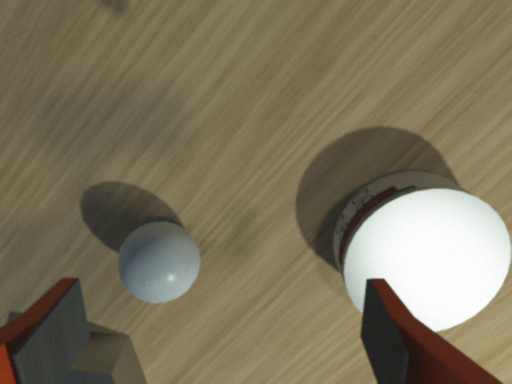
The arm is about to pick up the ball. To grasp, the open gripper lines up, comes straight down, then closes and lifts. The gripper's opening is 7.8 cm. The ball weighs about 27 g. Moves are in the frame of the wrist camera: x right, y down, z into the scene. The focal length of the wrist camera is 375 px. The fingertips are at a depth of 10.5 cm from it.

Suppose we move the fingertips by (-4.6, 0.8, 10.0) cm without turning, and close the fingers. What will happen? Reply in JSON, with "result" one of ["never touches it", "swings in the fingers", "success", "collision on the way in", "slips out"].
{"result": "success"}

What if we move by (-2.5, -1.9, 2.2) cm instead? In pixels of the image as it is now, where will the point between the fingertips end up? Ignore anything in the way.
(156, 232)

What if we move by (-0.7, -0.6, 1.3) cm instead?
(206, 275)
